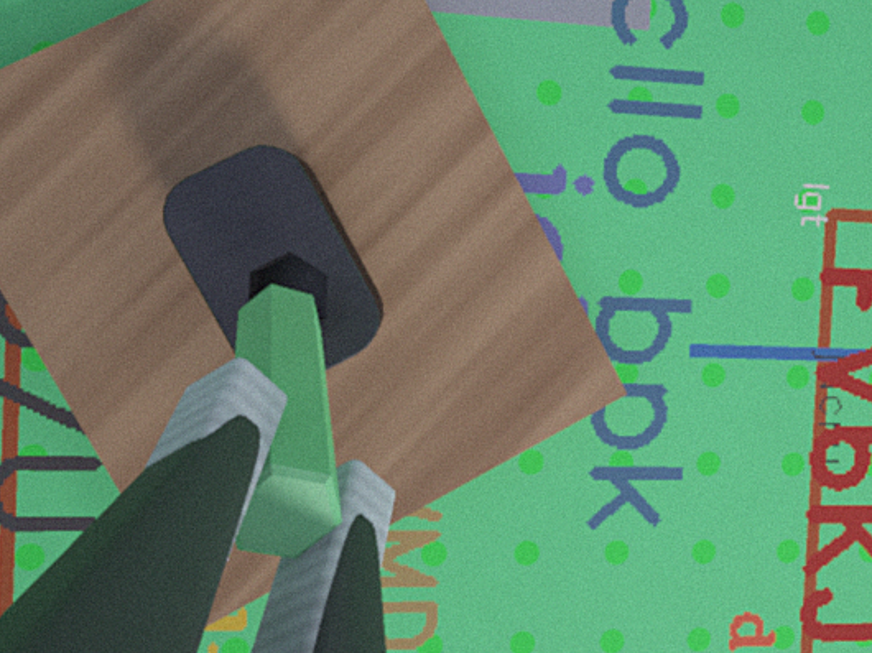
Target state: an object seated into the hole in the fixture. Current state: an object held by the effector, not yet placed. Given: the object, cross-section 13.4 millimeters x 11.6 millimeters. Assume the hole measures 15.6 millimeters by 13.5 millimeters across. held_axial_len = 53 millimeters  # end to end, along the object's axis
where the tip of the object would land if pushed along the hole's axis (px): [292, 312]
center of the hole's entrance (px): [288, 295]
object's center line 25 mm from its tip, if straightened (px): [248, 337]
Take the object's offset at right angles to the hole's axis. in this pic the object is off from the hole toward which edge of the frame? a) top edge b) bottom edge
b
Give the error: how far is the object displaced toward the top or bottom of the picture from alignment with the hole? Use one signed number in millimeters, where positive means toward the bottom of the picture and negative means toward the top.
+3 mm
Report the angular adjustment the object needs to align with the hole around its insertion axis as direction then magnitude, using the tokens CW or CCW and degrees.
CW 13
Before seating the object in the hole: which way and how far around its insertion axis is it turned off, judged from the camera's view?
counterclockwise 13°
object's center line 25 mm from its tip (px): [281, 392]
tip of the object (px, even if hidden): [280, 318]
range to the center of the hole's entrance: 16.5 cm
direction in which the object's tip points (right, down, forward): [-0.30, -0.35, 0.89]
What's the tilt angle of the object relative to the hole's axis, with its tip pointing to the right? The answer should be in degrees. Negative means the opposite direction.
-9
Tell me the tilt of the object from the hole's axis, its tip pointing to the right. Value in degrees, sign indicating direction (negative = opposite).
-9
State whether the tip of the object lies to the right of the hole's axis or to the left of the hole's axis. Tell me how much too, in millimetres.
1 mm right
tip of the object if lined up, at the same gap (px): [276, 300]
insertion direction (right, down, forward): [-0.15, -0.03, 0.99]
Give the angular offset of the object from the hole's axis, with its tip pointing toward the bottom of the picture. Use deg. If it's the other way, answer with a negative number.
-19
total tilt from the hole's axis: 21°
